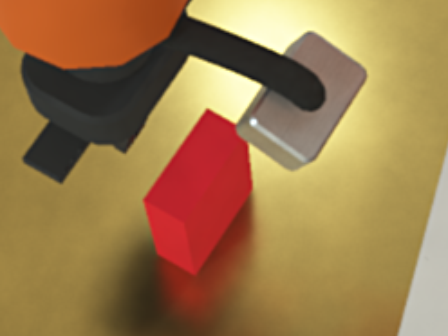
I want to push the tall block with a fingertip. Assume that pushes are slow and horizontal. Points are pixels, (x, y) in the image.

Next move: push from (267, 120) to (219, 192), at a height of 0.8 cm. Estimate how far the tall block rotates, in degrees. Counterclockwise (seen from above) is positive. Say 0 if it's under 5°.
0
